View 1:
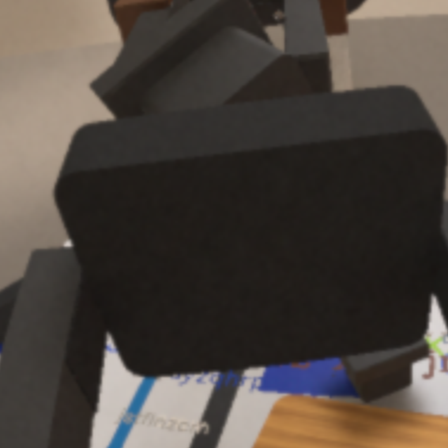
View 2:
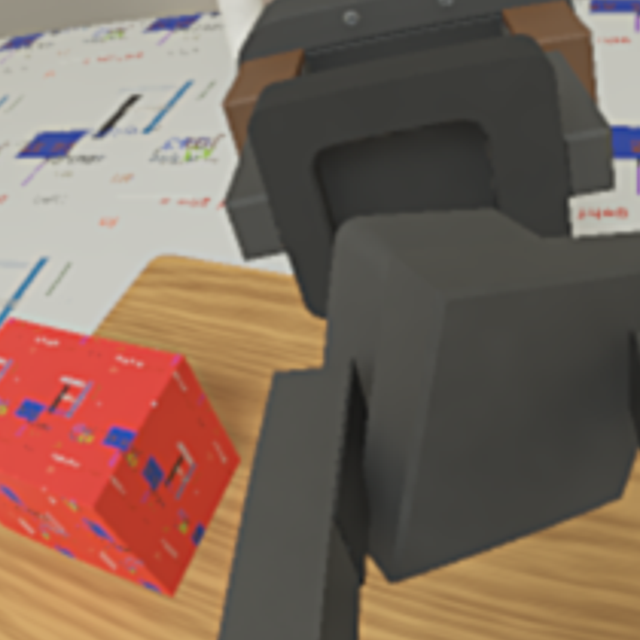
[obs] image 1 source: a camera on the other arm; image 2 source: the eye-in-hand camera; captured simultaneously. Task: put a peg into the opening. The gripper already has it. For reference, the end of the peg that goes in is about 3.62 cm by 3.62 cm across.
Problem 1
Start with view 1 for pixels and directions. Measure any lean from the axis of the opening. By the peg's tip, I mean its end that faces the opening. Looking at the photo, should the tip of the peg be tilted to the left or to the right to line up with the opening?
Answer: To the left.
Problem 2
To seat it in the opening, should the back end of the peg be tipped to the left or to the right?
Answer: right
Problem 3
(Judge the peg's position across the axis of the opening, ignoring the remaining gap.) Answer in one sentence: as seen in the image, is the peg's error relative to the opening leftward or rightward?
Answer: Its error is rightward.
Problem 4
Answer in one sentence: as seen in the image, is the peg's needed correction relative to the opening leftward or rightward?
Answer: Its needed correction is leftward.
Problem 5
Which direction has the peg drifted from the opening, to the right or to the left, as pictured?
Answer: It has drifted to the right.
